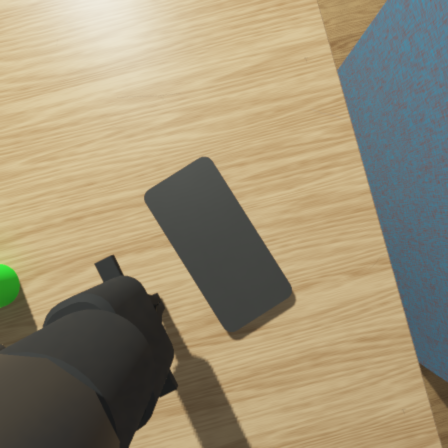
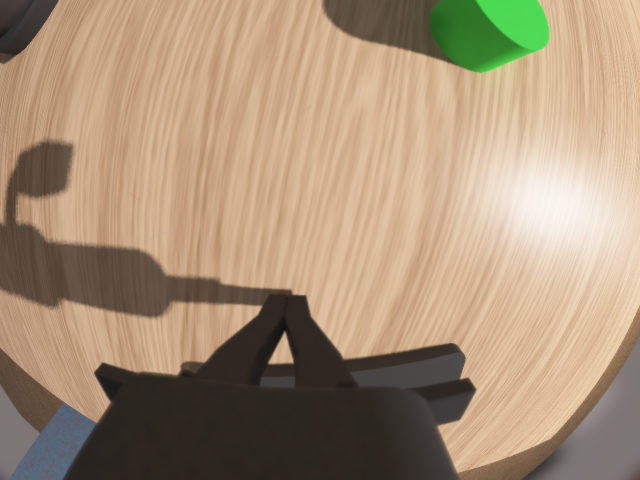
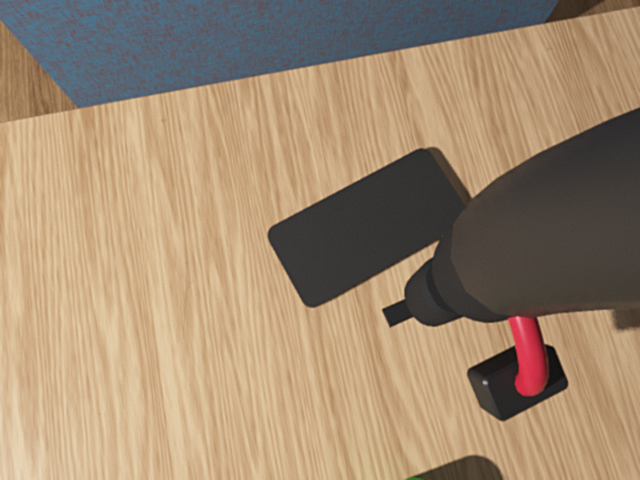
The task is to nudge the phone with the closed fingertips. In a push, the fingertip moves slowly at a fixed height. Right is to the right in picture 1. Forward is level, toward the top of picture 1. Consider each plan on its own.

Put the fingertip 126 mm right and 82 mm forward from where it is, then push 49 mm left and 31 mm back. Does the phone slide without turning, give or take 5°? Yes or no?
No

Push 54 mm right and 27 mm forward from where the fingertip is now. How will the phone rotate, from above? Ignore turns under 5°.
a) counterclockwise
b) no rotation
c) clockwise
a

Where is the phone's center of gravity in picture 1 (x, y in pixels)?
(217, 243)

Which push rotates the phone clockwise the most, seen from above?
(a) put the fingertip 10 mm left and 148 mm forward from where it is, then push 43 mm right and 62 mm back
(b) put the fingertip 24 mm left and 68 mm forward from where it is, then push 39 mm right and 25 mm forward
(b)

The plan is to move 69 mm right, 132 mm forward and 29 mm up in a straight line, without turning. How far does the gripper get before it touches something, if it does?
All the way

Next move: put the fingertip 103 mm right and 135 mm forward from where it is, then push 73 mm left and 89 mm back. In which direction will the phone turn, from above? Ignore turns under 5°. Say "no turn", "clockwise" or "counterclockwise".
counterclockwise

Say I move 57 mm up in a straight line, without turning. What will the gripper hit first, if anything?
Nothing

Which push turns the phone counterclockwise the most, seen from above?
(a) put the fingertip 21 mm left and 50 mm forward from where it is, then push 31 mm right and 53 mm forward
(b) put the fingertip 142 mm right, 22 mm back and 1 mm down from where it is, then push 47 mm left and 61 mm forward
(b)

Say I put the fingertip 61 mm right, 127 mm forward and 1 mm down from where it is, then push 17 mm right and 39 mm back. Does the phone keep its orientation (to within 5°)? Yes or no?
Yes

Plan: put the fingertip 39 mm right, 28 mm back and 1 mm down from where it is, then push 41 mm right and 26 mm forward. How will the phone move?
It slides, and turns counterclockwise by about 15° (seen from above).
